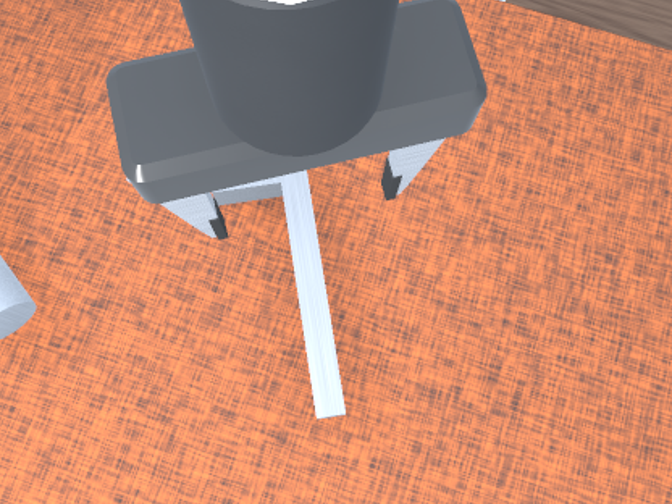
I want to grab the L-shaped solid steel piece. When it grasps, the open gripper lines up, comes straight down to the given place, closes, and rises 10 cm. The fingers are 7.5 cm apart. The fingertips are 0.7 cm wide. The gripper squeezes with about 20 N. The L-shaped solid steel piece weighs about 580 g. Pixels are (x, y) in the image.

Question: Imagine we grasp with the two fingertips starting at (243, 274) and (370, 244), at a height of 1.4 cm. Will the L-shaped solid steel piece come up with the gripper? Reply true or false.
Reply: true
